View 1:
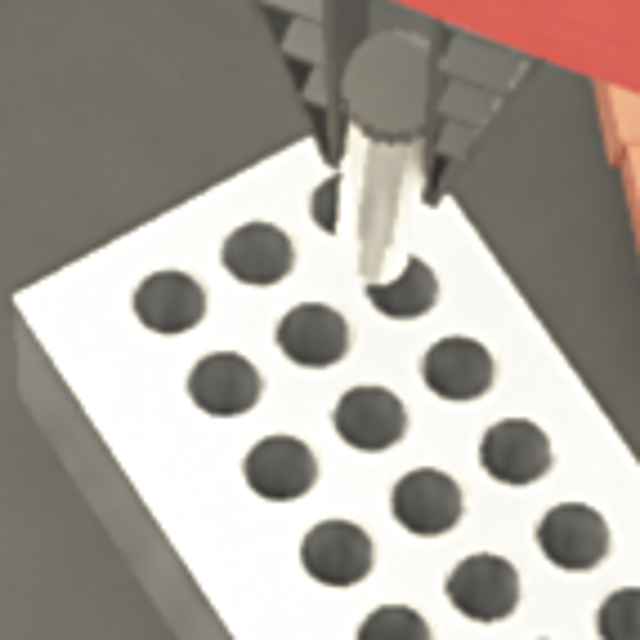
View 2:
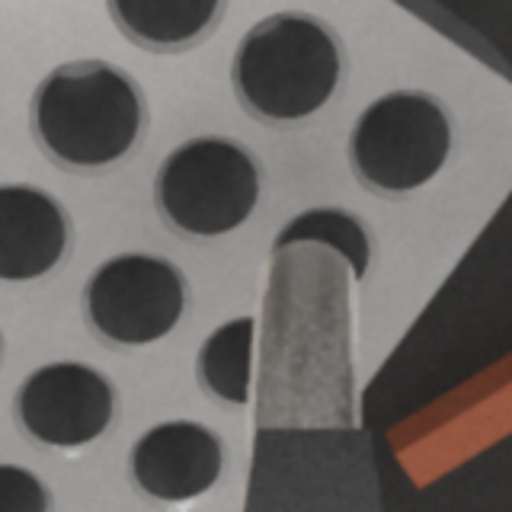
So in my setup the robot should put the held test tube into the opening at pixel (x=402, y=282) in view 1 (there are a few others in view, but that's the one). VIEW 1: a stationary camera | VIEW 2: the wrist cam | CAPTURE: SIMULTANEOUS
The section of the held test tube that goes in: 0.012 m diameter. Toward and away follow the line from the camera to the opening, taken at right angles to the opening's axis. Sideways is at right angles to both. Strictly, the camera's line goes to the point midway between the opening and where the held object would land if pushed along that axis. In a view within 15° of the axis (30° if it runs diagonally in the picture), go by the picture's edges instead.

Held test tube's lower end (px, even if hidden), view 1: x=372, y=251
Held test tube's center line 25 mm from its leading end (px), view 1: x=378, y=208
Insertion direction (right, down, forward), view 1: [-0.02, 0.29, 0.96]
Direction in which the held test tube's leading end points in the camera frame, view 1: [0.03, 0.12, 0.99]
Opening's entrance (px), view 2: x=324, y=259
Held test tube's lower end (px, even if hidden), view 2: x=306, y=282
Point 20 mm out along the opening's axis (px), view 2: x=354, y=323
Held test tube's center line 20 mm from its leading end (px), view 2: x=305, y=360
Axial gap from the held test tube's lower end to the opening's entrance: 18.4 mm
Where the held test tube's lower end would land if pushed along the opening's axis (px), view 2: x=282, y=226
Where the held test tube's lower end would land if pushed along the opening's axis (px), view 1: x=362, y=298
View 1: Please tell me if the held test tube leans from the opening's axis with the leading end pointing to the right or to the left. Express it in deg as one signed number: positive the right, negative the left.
1
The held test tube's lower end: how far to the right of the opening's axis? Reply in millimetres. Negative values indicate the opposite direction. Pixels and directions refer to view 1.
-6.1
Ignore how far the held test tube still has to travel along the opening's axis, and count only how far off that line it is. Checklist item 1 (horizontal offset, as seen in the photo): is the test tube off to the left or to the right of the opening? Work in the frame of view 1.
Left
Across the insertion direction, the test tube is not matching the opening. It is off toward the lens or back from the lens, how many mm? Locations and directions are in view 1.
Toward the lens, 4.5 mm.
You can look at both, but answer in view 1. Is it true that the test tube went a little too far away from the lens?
No
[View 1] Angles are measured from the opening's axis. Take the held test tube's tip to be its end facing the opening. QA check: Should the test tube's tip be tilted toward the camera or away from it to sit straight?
The tip should be tilted 10° toward the camera.
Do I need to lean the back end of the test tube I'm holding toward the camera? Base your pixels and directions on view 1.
No.
